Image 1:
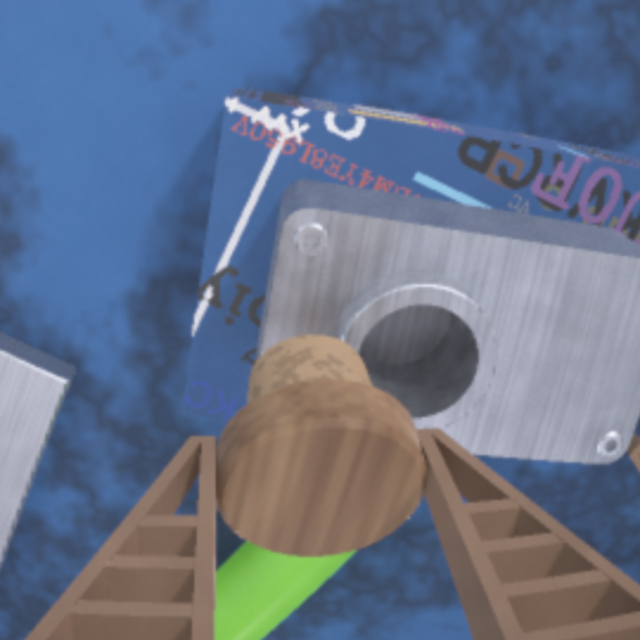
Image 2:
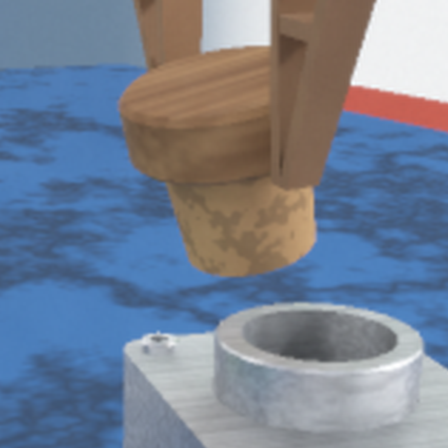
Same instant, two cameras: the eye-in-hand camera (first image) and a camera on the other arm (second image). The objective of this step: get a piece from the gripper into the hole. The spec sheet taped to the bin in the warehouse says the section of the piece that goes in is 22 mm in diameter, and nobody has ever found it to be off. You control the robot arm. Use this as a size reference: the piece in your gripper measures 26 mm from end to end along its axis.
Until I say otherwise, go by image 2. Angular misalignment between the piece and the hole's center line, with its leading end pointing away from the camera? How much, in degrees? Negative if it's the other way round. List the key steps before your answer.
If it were straight, the piece would be seen about 75° from end-on
It's seen about 64° from end-on
Its rear end leans 75 - 64 = 11° nearer to the camera, so its leading end points further from the camera
Final answer: 11
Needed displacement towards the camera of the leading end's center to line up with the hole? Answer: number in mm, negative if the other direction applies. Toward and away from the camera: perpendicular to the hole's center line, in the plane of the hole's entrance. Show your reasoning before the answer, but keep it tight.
Image 2: leading end at (251, 245), hole at (319, 334)
Image 1: leading end at (307, 381), hole at (418, 363)
Let g be the gap along the axis, d the offset away from image 2's camera, and s the offset to the right in image 2
s ≈ -10.8 mm
In image 2 it looks 13.0 mm out along the axis: 0.95 g + 0.33 d + 0.01 s = 13.0
In image 1 it looks -4.2 mm out along the axis: 0.43 g - 0.76 d - 0.49 s = -4.2
Solving: g = 7.9 mm, d = 17.0 mm
Final answer: 17.0
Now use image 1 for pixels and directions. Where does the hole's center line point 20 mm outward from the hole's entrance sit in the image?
(438, 413)
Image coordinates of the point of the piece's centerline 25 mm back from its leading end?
(322, 490)
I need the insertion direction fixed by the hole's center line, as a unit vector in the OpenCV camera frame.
[0.06, -0.19, 0.98]
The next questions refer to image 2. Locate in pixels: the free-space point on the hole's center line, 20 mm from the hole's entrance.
(328, 196)
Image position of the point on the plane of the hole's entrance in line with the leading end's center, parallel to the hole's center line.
(249, 294)
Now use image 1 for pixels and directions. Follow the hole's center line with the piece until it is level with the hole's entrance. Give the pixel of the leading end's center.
(306, 362)
